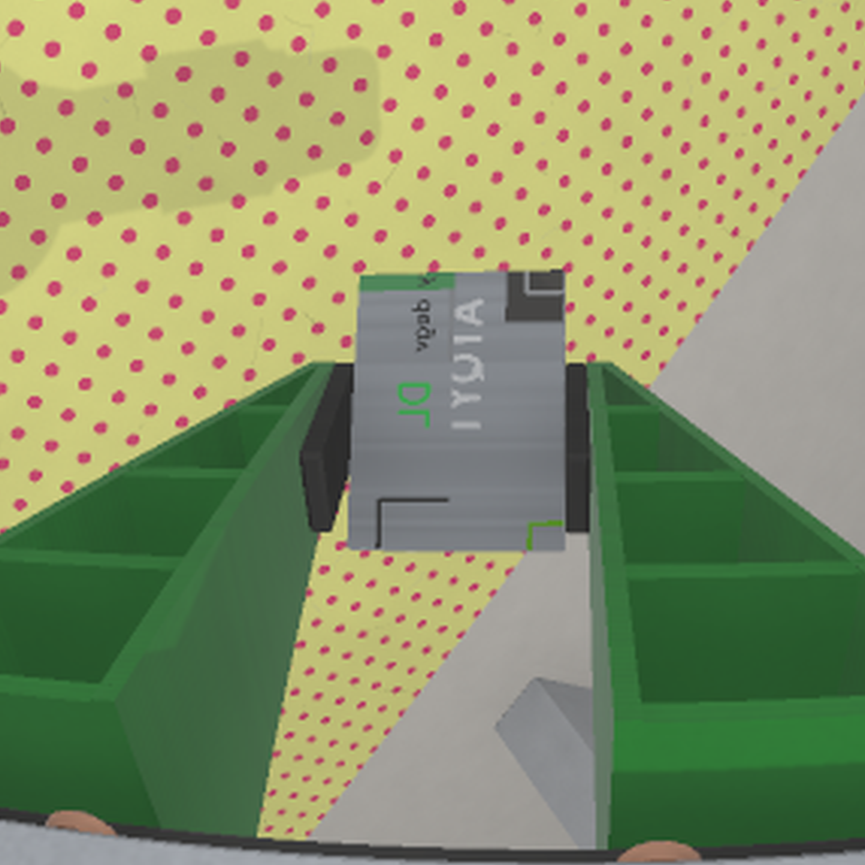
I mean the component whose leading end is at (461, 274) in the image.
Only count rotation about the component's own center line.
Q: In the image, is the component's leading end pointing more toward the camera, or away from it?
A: away
